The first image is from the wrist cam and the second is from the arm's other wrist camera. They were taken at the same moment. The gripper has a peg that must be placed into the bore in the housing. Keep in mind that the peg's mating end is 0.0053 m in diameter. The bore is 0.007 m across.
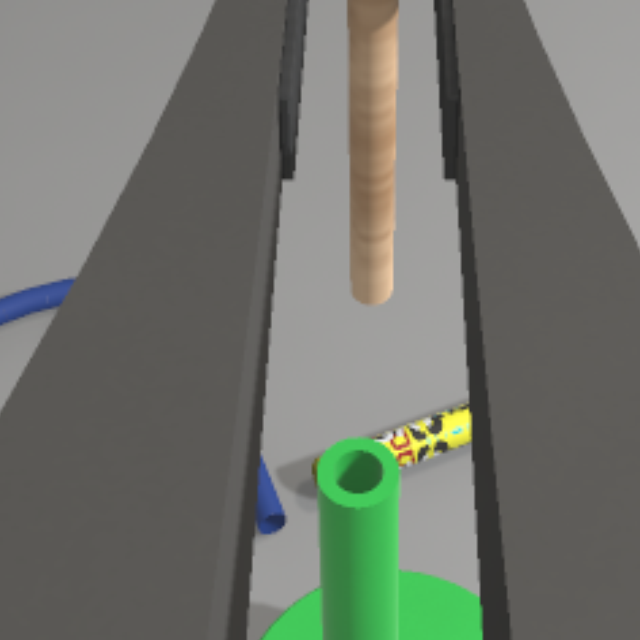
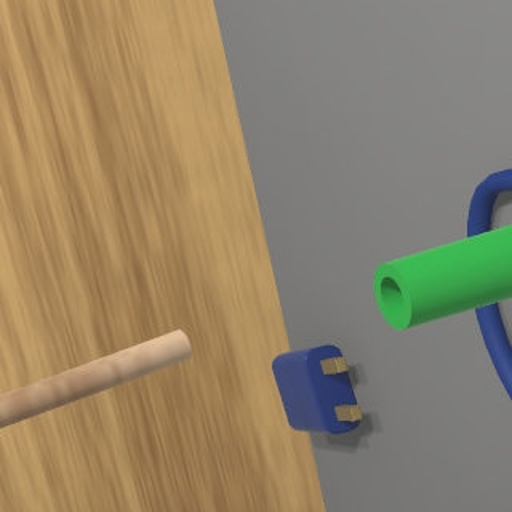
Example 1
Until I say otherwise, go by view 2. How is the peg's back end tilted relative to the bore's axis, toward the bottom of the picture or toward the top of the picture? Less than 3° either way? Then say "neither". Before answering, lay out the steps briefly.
Tip at (183, 344)
30 mm back along its center line: (18, 405)
If it were straight, that would be at (13, 395)
The difference has a component of 10.9 px toward the bottom of the picture
At about 5.75 px/mm, that's 10.9 / 5.75 = 1.9 mm
Its back end leans asin(1.9 / 30) = 4° that way, so its tip points toward the top of the picture
Answer: Down
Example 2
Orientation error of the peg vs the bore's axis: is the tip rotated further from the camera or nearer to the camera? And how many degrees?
Further, 7°
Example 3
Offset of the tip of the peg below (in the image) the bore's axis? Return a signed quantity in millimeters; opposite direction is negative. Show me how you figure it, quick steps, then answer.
Tip at (183, 344), bore at (391, 296)
Gap along the axis ≈ 33.5 mm
Pushed straight in, it lands at (387, 283)
Its miss has a component of 14.5 px toward the top of the picture
Scale that way ≈ 6.06 px/mm
Offset = 14.5 / 6.06 = 2.4 mm
Answer: -2.4
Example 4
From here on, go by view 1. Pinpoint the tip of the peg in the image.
(371, 287)
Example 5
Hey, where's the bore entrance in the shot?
(358, 471)
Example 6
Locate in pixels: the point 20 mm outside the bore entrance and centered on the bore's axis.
(356, 370)
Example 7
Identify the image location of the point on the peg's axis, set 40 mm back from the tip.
(372, 64)
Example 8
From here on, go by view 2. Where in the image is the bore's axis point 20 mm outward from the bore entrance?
(268, 333)
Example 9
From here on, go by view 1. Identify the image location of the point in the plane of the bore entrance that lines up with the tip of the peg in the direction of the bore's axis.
(372, 463)
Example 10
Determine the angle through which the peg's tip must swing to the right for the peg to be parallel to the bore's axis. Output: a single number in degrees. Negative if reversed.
0
